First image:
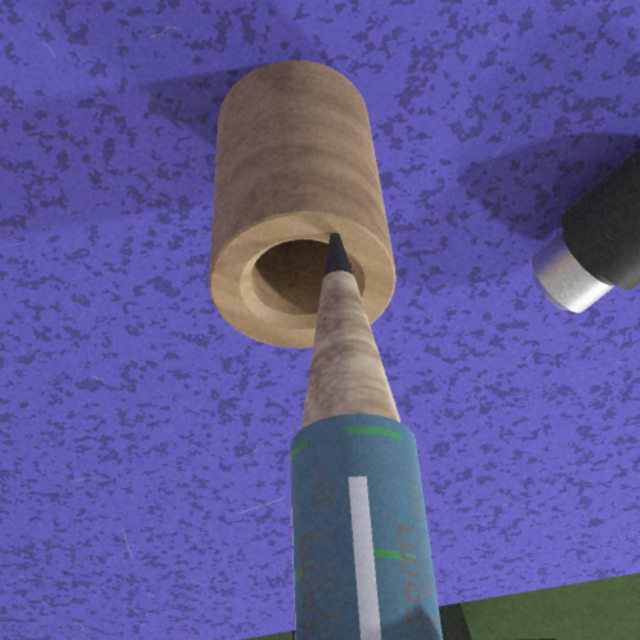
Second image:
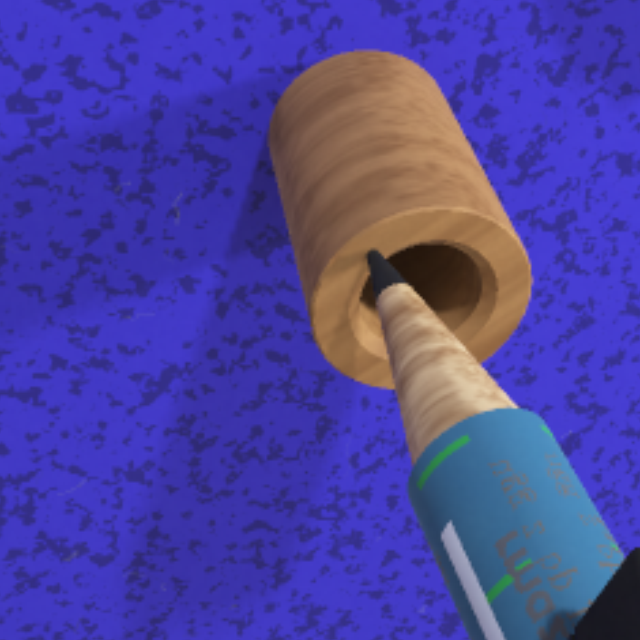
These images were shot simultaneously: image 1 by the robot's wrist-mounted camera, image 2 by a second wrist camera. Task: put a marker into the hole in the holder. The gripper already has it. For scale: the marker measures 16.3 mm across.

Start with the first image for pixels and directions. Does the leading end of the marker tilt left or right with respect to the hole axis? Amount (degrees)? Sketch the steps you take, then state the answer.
Leading end at (335, 236)
50 mm back along its center line: (361, 549)
If it were straight, that would be at (365, 520)
The difference has a component of 5.5 px left
At about 8.61 px/mm, that's 5.5 / 8.61 = 0.6 mm
Its tail end leans asin(0.6 / 50) = 1° that way, so its leading end points right
Final answer: 1° right
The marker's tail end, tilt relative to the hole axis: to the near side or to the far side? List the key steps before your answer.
Leading end at (335, 236)
50 mm back along its center line: (361, 549)
If it were straight, that would be at (365, 520)
The difference has a component of 32.9 px to the far side
At about 4.76 px/mm, that's 32.9 / 4.76 = 6.9 mm
Its tail end leans asin(6.9 / 50) = 8° that way, so its leading end points to the near side
Final answer: far side
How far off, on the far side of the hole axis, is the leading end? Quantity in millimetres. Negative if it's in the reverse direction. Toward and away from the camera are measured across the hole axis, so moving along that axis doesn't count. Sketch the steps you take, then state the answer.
The first image: leading end at (335, 236), hole at (302, 285)
The second image: leading end at (372, 254), hole at (424, 303)
Let g be the gap along the axis, d the offset away from the first image's camera, and s the offset to the right in the first image
s ≈ 5.8 mm
In the first image it looks -7.4 mm out along the axis: 0.69 g + 0.73 d - 0.02 s = -7.4
In the second image it looks -4.1 mm across the axis (right is positive): 0.76 d + 0.65 s = -4.1
Solving: g = 0.4 mm, d = -10.4 mm
Final answer: -10.4
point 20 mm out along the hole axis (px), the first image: (308, 379)
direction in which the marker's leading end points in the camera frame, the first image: [-0.02, -0.73, 0.68]
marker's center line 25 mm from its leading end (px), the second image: (441, 389)
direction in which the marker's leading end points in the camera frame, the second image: [-0.41, -0.51, 0.76]
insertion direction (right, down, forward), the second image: [-0.30, -0.47, 0.83]
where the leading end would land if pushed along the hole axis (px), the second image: (372, 252)
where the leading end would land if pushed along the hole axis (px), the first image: (334, 234)
